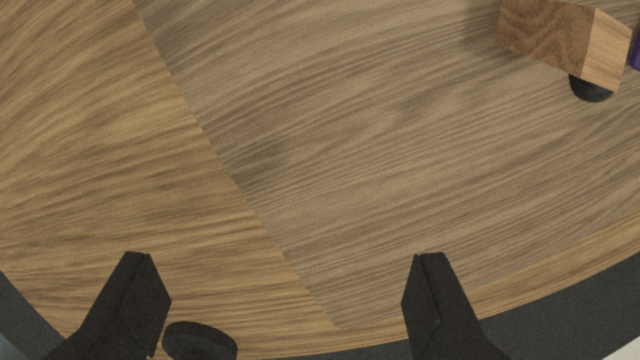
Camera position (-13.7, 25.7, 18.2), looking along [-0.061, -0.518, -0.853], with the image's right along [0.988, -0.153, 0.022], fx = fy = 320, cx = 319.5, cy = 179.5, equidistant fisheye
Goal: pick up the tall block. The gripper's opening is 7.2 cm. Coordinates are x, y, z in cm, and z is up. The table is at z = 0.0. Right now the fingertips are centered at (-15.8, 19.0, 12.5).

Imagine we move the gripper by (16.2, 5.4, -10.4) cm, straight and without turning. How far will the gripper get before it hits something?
About 11.1 cm
